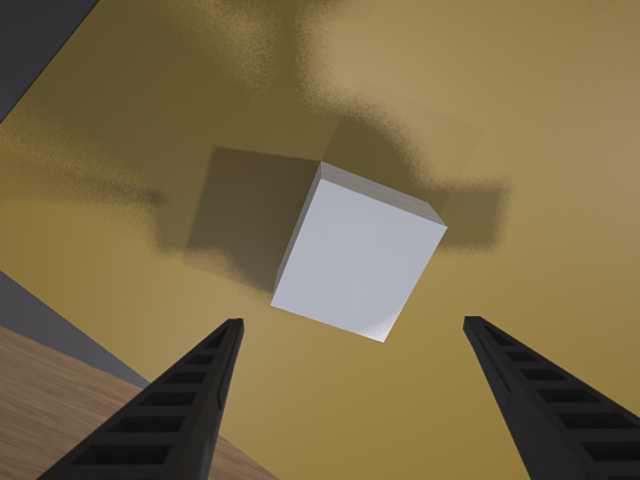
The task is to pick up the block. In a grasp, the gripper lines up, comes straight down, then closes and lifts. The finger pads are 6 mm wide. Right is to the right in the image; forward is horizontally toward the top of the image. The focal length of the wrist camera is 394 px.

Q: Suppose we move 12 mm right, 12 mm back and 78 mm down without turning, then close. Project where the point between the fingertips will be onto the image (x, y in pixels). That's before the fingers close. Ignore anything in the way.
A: (364, 257)

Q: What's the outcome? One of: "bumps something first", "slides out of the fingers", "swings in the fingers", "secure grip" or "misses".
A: bumps something first

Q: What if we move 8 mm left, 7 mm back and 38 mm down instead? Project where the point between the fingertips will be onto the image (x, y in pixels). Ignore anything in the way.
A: (328, 287)

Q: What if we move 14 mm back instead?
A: (352, 356)
